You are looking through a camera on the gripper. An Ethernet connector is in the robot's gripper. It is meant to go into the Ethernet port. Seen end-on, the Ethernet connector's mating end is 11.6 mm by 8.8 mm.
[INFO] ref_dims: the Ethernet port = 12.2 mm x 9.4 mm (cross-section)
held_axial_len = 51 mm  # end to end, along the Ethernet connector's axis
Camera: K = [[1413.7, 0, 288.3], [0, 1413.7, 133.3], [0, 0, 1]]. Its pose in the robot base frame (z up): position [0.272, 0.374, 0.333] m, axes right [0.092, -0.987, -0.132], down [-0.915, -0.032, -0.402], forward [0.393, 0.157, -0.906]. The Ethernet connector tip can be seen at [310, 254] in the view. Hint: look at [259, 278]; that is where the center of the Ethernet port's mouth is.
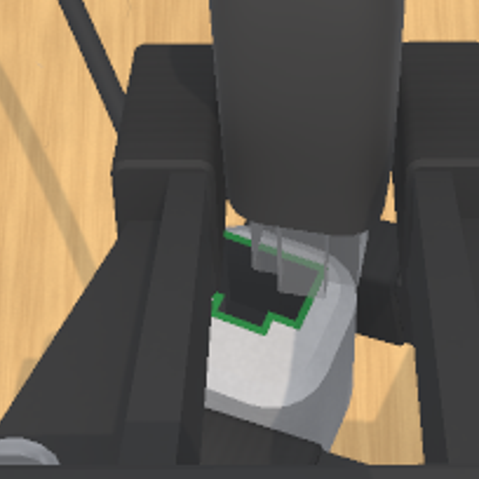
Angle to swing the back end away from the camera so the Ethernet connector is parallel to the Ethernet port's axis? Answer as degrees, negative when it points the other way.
0

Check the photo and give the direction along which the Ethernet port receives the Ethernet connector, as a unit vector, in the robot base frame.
[-0.23, 0.09, -0.97]

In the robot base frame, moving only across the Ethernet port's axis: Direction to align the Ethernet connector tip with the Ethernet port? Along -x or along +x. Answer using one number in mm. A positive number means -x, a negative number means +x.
-1.9

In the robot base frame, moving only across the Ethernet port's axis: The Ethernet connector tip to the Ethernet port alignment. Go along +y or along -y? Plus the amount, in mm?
+y, 6.3 mm

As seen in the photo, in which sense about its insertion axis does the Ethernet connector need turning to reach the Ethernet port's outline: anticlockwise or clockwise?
clockwise

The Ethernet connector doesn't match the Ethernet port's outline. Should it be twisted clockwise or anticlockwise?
clockwise

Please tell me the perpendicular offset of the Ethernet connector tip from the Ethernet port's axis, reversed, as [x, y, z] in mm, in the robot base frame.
[1.9, 6.3, 0.2]

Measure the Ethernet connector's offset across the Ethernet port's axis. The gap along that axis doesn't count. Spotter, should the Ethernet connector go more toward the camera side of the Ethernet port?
No

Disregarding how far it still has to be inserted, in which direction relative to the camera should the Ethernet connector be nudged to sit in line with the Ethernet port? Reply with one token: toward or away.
away

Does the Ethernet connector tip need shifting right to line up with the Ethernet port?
No

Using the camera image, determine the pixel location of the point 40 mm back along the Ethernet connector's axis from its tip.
[309, 14]

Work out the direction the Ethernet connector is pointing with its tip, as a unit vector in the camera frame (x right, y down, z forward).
[0.02, 0.59, 0.80]

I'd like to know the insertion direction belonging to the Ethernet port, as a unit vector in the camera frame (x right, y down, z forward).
[0.02, 0.59, 0.80]

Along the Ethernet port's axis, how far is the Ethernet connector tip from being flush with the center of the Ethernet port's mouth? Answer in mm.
9.5 mm

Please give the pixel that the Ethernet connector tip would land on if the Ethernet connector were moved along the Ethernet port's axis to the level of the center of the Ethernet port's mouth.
[311, 296]

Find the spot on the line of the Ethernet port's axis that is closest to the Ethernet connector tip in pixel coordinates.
[256, 235]
